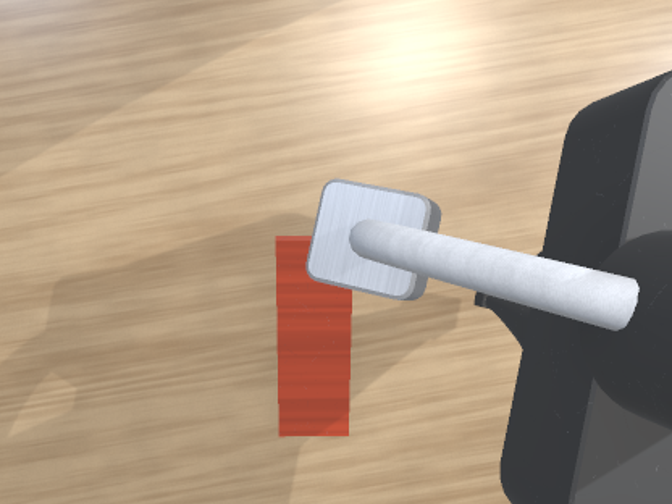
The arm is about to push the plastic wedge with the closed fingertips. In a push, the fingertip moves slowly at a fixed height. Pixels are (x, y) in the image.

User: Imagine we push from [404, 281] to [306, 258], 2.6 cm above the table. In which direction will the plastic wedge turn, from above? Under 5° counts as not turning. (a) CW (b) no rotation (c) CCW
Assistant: c
